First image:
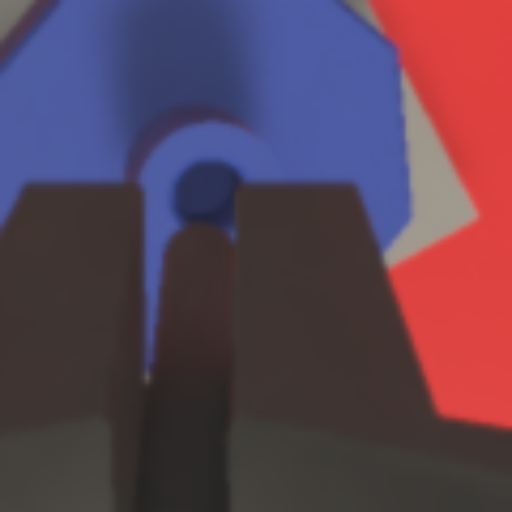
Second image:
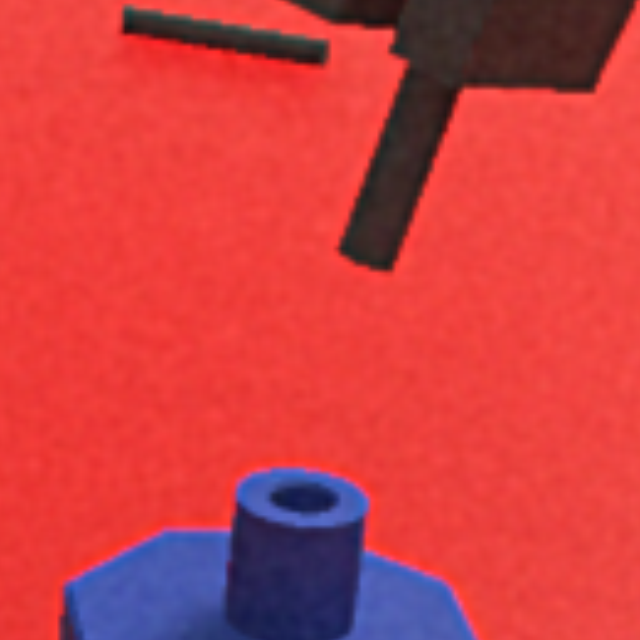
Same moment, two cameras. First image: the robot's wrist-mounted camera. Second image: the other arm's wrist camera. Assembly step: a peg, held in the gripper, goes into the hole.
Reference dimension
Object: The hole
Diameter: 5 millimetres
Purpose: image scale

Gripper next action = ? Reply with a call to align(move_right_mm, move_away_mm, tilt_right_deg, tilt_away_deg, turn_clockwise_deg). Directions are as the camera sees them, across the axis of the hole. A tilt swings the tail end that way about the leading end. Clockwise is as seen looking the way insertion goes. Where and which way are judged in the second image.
align(-2.6, 1.7, -14, -5, 0)
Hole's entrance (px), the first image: (210, 196)
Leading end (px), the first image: (200, 258)
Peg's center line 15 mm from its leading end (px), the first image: (192, 375)
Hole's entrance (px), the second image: (302, 496)
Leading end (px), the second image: (365, 259)
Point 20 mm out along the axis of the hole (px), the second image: (330, 249)
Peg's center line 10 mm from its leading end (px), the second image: (413, 132)
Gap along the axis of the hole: 20.1 mm
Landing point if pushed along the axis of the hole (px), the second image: (335, 510)
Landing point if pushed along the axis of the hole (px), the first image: (165, 199)

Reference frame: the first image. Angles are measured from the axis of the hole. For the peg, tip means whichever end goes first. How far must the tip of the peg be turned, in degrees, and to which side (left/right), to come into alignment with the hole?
8.3 degrees, left

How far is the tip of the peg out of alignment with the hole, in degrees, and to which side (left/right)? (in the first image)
8.3 degrees, right
